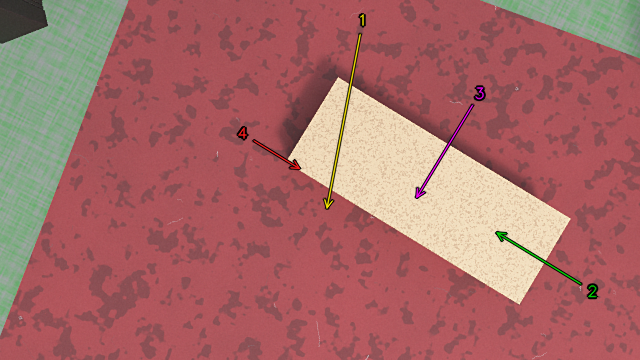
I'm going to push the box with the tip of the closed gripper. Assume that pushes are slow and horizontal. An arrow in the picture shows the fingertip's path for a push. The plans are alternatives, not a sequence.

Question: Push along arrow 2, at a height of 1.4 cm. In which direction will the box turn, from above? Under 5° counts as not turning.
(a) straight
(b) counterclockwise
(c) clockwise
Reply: a

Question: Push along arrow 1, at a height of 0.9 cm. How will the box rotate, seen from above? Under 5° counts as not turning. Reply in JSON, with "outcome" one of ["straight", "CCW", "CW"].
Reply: {"outcome": "CCW"}
